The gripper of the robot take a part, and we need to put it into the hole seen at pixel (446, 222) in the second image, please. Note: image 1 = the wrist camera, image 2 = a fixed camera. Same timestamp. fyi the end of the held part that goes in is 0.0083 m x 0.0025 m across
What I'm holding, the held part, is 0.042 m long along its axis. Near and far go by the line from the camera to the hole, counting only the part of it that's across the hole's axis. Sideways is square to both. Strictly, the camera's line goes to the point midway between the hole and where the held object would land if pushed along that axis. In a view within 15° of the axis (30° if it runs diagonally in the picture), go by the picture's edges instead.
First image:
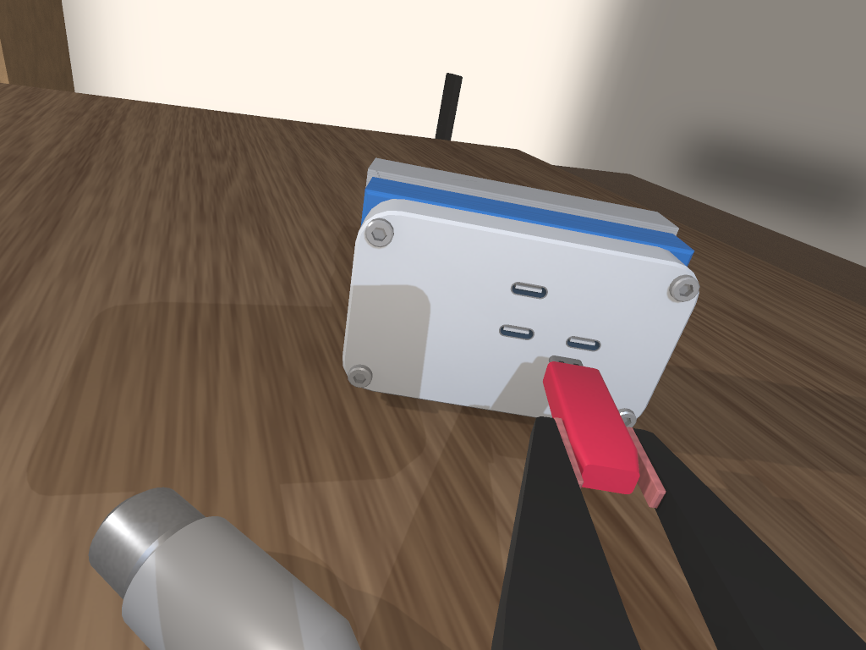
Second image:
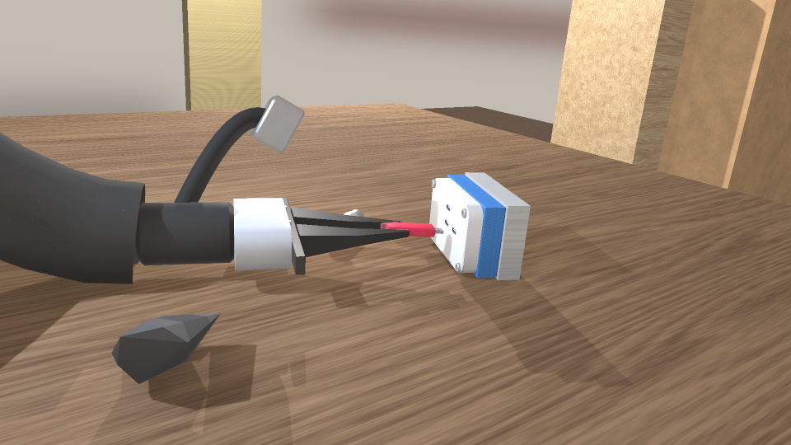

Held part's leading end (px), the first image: (565, 361)
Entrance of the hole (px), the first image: (516, 332)
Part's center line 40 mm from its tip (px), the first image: (606, 473)
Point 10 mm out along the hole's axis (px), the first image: (521, 352)
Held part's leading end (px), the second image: (442, 230)
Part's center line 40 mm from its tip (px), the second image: (389, 228)
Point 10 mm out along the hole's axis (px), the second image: (434, 222)
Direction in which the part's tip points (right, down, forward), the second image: [0.98, 0.05, 0.21]
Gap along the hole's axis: 7 mm
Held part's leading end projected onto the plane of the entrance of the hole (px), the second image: (451, 230)
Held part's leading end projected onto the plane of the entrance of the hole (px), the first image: (559, 346)

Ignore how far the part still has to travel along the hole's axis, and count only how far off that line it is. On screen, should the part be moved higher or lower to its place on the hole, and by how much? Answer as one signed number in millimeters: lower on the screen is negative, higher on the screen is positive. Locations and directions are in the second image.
+6 mm

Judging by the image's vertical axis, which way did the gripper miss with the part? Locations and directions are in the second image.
Down

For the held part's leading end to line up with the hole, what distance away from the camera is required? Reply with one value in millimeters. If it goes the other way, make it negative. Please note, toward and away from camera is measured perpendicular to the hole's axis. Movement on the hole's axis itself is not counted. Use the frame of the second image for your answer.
11

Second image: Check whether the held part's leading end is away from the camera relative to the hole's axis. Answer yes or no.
No

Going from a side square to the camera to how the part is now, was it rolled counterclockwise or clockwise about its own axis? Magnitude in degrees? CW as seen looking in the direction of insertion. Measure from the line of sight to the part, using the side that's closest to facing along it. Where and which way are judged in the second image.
Can't tell exactly from this view: somewhere between 33° clockwise and 9° counterclockwise. I'd look again from closer, or from another side.

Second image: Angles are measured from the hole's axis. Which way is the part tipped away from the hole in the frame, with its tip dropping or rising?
dropping

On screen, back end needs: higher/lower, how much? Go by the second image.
Lower, 3°

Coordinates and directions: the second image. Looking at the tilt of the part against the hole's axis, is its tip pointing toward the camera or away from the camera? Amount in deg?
Toward, 1°

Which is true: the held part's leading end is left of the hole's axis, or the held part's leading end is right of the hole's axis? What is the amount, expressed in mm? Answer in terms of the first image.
Right, 9 mm

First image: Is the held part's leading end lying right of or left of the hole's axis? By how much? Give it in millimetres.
Right, 9 mm
